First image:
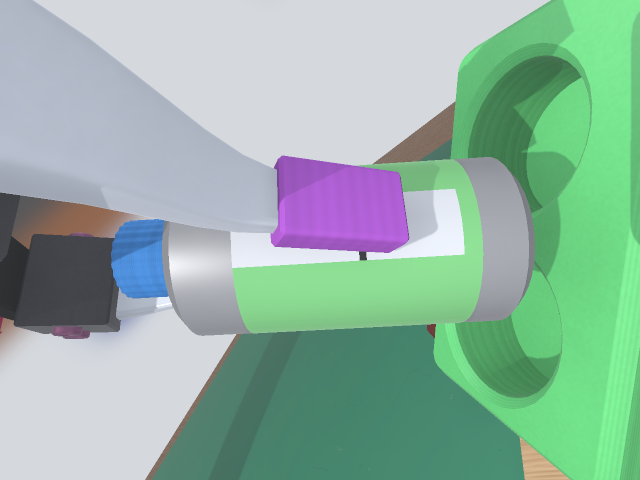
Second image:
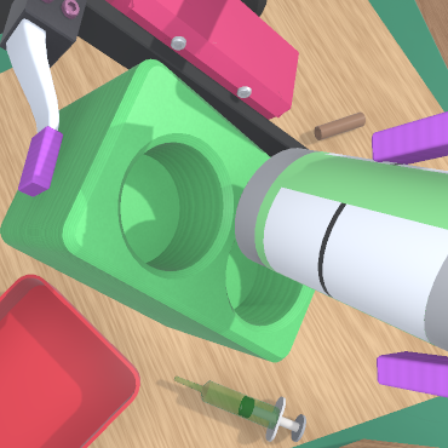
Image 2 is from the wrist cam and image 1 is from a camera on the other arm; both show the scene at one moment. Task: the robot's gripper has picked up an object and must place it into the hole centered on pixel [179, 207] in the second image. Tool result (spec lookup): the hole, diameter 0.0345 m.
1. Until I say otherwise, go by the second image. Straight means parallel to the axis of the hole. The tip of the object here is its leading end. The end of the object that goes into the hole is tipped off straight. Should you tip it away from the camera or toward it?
toward
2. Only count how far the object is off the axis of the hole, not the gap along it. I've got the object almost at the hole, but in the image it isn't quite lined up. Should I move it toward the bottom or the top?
top
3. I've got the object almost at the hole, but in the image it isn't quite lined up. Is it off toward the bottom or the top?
bottom
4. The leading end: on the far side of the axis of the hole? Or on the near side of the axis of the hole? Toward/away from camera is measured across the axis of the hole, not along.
far side
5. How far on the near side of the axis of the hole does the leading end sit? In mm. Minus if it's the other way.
-23.8
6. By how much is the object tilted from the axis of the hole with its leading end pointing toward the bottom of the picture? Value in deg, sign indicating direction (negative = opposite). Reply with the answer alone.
-16
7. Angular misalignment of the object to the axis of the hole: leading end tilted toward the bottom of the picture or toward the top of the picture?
up
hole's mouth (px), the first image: (508,140)
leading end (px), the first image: (495,238)
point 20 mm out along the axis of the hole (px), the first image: (427,131)
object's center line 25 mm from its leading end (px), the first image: (365,245)
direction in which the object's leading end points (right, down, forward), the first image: [1.00, -0.06, -0.03]
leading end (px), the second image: (275,206)
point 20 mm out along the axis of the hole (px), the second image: (238,204)
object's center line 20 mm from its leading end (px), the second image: (344,227)
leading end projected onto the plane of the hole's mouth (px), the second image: (245,207)
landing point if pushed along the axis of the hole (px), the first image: (538,239)
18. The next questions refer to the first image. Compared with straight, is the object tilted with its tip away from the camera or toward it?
It's tilted with its tip toward the camera.
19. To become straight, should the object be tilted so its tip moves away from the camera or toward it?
It should be tilted so its tip moves away from the camera.
